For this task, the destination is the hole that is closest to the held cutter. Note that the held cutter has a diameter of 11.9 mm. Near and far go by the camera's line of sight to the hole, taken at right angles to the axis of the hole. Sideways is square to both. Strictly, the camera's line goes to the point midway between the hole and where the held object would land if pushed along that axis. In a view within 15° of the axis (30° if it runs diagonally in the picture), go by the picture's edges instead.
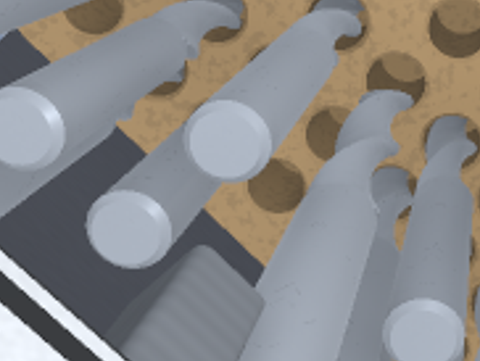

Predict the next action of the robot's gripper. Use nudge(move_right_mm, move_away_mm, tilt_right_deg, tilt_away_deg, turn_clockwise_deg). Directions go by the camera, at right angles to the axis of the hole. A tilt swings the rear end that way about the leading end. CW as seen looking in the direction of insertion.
nudge(0.4, -0.8, 0, 0, 0)
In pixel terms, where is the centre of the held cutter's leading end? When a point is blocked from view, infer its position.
[386, 101]
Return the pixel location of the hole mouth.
[395, 84]
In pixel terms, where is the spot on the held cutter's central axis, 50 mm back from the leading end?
[350, 187]
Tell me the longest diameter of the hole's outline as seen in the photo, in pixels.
60 px
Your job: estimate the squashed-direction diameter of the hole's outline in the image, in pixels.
57 px
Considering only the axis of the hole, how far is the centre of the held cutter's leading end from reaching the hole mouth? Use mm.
12 mm
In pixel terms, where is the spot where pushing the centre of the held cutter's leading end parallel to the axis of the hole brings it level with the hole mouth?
[392, 86]
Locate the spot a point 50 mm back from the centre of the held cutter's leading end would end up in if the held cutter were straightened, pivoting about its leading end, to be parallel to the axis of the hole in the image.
[348, 188]
